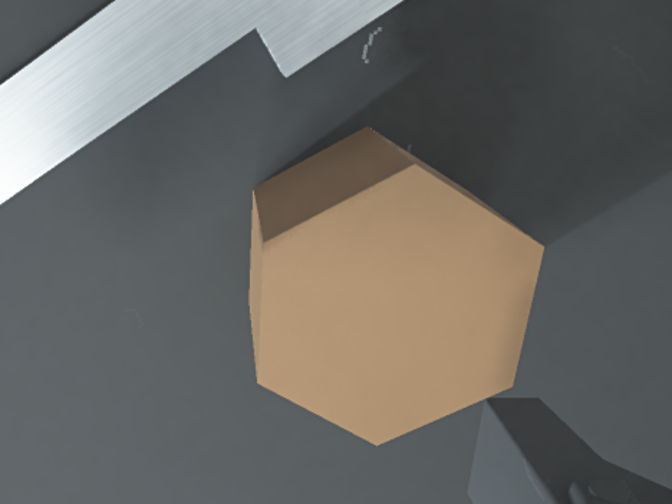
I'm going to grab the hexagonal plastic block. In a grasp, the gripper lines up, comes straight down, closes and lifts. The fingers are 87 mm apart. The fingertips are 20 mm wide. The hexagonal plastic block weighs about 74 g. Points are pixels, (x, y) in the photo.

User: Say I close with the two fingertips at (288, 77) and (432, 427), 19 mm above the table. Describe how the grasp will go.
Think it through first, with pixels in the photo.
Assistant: Way in: clear.
The fingers overlap it by 20 mm from their tips.
Width at the pads: 50 mm
Once gripped, the pads press on it head-on.
Weight: about 74 g
Center of mass: (371, 278), 0 mm horizontally from the middle of where it's gripped
The pads can hold that.
Answer: It's held firmly, and lifts cleanly.
